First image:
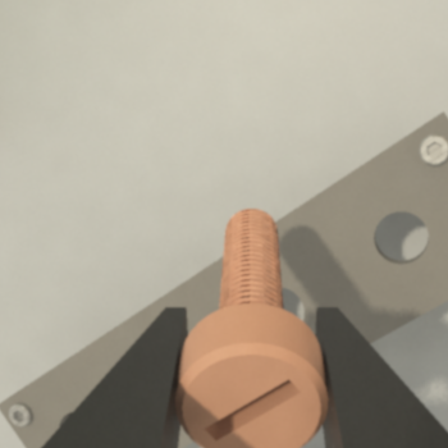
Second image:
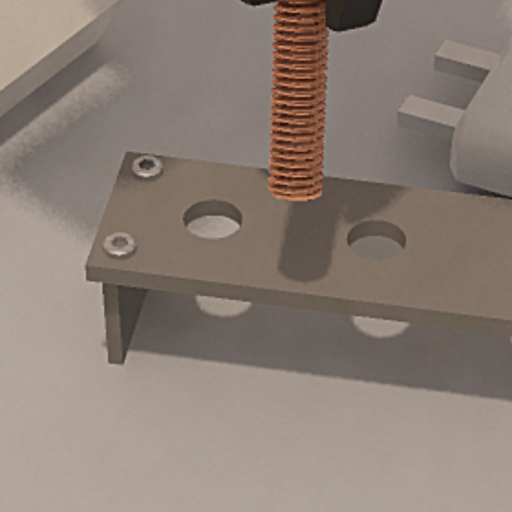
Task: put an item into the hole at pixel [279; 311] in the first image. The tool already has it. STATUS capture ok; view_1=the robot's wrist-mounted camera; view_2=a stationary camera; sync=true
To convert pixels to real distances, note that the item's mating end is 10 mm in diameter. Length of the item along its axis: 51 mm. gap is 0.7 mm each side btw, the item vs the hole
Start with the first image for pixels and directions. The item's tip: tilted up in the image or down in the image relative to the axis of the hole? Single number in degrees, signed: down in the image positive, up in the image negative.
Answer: -15.9
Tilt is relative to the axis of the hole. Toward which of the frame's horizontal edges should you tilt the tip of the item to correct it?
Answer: Toward the bottom edge
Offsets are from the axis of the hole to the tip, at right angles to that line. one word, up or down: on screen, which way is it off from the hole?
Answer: up
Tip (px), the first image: (251, 231)
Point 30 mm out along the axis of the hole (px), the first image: (246, 355)
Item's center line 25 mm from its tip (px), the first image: (251, 300)
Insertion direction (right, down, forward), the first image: [0.24, -0.22, 0.95]
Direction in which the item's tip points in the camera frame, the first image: [0.00, -0.48, 0.88]
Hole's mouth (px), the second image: (376, 239)
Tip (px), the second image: (295, 192)
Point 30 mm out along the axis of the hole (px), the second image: (382, 113)
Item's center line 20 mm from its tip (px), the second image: (299, 82)
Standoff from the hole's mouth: 25 mm
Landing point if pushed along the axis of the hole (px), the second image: (294, 297)
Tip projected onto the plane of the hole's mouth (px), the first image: (279, 212)
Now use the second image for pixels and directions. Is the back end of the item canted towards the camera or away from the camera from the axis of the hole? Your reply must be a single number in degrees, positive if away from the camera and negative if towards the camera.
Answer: 21.2
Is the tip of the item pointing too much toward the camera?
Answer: Yes
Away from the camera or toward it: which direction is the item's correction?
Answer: Away from the camera.
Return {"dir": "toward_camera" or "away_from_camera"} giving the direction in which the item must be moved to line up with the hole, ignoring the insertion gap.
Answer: {"dir": "away_from_camera"}
